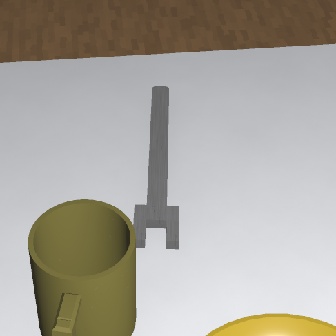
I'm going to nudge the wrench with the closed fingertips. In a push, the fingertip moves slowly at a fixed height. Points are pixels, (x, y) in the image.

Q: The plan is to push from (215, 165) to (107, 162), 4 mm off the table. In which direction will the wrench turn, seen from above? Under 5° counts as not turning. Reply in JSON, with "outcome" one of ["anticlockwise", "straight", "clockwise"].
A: {"outcome": "anticlockwise"}
